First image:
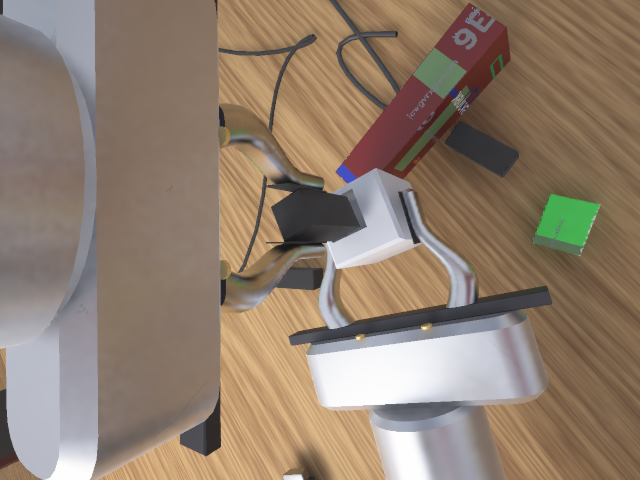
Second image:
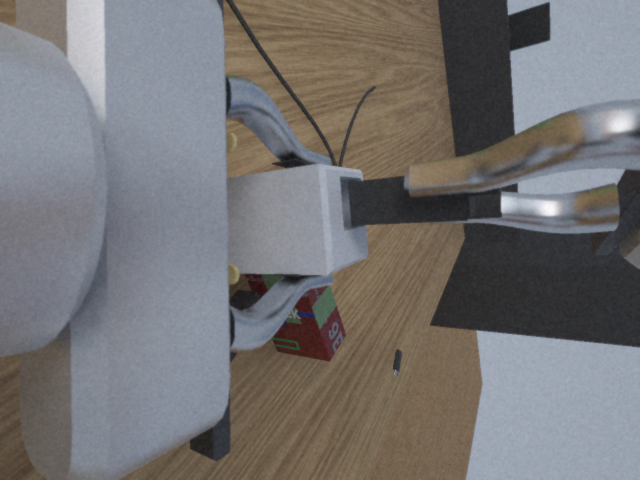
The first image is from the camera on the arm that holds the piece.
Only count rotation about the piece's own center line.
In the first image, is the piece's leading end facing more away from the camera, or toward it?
Away
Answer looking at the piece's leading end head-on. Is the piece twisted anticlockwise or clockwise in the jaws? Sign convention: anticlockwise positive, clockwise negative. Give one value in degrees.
-25
